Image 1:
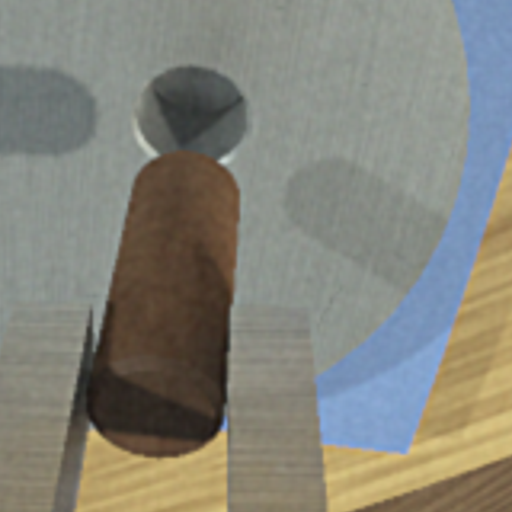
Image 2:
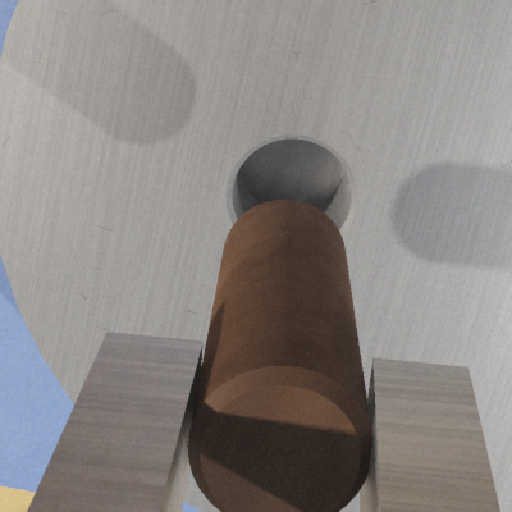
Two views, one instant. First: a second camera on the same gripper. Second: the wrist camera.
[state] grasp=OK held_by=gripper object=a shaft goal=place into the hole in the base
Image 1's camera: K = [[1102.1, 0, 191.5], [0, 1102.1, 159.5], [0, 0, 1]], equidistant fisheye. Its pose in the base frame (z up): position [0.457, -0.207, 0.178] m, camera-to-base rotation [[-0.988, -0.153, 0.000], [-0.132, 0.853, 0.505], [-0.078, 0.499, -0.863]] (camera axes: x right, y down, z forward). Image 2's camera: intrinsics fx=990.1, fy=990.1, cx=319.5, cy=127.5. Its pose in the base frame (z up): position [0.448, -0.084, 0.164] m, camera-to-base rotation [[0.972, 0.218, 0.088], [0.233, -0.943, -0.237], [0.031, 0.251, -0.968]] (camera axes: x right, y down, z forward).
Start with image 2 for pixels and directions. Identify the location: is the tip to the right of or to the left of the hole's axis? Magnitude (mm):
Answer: left, 1.0 mm
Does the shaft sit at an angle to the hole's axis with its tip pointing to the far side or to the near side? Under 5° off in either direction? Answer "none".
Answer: none
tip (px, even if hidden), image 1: [186, 194]
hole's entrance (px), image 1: [191, 119]
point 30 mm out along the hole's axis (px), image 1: [173, 227]
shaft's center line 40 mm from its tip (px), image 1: [157, 393]
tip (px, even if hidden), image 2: [284, 254]
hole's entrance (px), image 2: [292, 198]
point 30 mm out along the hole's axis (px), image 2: [293, 282]
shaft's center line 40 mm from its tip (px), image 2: [281, 433]
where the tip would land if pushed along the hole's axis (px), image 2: [285, 197]
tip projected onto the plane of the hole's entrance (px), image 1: [198, 119]
